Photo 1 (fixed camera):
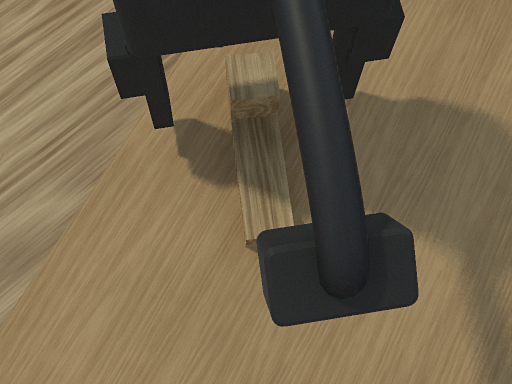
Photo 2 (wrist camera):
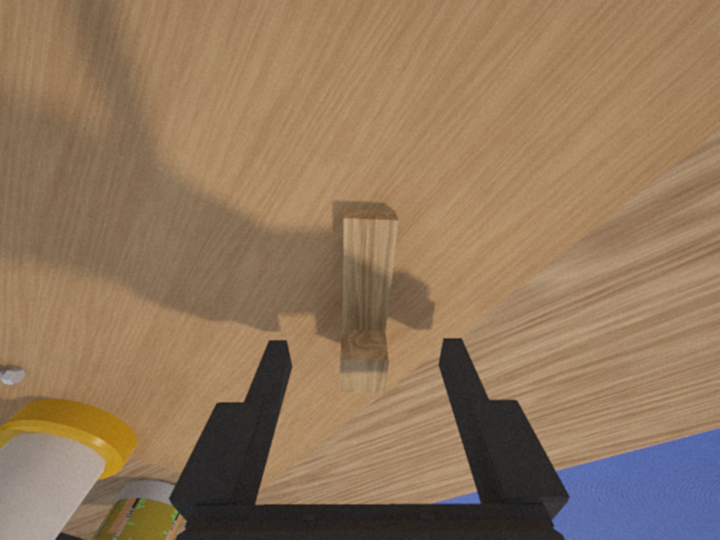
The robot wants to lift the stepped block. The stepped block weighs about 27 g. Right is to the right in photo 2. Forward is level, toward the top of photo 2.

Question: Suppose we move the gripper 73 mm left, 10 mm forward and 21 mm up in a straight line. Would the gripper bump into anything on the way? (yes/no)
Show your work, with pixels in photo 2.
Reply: Path of the gripper's tip: (364, 351) to (213, 369)
Height above the table: 22 mm to 43 mm
After 33 mm, a finger hits the stepped block at (387, 355).
Answer: yes
